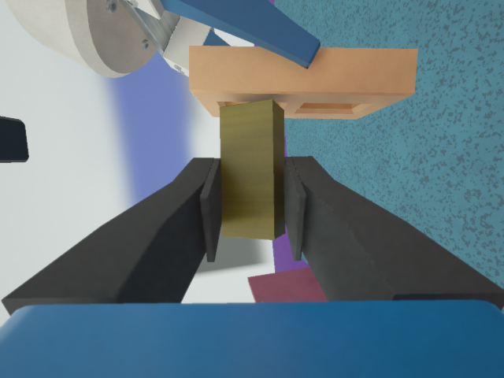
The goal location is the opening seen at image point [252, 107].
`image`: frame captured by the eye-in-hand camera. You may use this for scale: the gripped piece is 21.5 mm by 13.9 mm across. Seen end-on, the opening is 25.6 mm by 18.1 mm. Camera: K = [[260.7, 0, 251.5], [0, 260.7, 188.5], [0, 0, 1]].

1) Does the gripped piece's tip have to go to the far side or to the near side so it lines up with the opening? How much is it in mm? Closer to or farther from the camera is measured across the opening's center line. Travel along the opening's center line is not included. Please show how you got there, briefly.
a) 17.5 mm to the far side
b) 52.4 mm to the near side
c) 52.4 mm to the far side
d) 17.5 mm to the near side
Tip at (252,107), opening at (252,107)
Gap along the axis ≈ 3.7 mm
Pushed straight in, it lands at (252,98)
Its miss has a component of 9.6 px to the near side
Scale that way ≈ 0.55 px/mm
Offset = 9.6 / 0.55 = 17.5 mm
Answer: a

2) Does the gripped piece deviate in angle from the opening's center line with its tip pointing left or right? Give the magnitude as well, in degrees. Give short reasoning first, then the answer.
Tip at (252,107)
30 mm back along its center line: (253,184)
If it were straight, that would be at (251,184)
The difference has a component of 2.2 px right
At about 2.52 px/mm, that's 2.2 / 2.52 = 0.9 mm
Its back end leans asin(0.9 / 30) = 2° that way, so its tip points left
Answer: 2 degrees left

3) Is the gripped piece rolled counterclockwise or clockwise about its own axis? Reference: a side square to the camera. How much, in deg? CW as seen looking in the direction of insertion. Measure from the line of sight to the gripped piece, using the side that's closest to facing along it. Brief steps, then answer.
Across its tip, its midline runs from (228,111) to (278,104)
Square to the camera, that would run from (224,108) to (279,107)
So it's rolled about 24° counterclockwise
Answer: 24 degrees counterclockwise

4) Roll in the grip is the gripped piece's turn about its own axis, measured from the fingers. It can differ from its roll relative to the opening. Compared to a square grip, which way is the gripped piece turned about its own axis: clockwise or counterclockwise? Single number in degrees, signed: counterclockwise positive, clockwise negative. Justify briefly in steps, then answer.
Across its tip, its midline runs from (228,111) to (278,104)
Square in the fingers, that would run from (224,108) to (279,107)
So it's rolled about 24° counterclockwise
Answer: 24

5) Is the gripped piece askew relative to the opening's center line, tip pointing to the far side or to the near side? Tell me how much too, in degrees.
5 degrees to the far side

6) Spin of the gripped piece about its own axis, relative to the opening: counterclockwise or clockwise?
Counterclockwise
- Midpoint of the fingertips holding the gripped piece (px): (253,184)
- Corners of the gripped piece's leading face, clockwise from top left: (219,106), (272,98), (284,109), (236,115)
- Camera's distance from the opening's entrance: 12.5 cm
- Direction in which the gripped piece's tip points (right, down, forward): [-0.01, -1.00, -0.01]
